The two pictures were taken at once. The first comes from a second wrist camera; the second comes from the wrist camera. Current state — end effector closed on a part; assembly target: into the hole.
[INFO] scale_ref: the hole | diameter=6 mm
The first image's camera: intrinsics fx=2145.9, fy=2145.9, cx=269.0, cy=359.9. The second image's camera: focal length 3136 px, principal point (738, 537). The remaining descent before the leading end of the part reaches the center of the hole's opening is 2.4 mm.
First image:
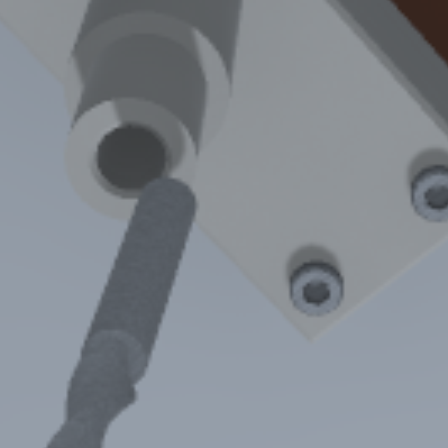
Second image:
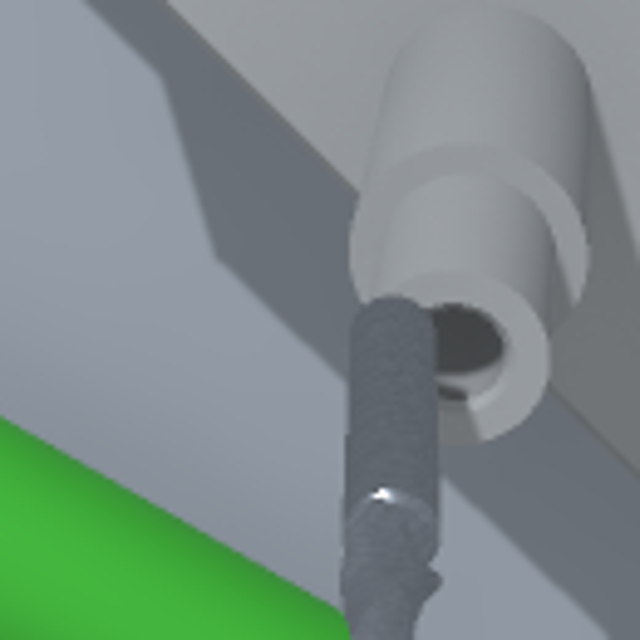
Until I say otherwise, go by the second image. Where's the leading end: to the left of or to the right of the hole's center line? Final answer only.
Left
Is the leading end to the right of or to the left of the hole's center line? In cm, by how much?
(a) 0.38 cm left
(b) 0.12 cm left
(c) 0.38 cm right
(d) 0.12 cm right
a
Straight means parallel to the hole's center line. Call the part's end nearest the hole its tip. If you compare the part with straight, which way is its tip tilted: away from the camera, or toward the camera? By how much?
Away from the camera, 2 degrees
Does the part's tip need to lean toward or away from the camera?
It needs to lean toward the camera.
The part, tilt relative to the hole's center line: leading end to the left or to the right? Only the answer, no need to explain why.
Left
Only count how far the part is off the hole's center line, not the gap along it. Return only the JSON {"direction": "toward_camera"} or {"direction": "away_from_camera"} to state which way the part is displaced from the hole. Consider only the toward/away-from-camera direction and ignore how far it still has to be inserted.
{"direction": "toward_camera"}
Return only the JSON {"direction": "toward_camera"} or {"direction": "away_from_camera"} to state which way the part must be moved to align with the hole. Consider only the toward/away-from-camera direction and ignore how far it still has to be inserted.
{"direction": "away_from_camera"}
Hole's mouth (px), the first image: (130, 160)
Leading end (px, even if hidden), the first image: (168, 201)
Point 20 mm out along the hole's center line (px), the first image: (107, 257)
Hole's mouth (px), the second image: (454, 358)
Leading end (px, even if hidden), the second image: (392, 332)
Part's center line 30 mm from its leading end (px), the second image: (391, 548)
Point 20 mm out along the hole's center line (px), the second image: (435, 502)
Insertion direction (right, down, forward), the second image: [-0.03, -0.44, 0.90]
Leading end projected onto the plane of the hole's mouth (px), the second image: (395, 316)
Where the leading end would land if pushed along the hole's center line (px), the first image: (170, 190)
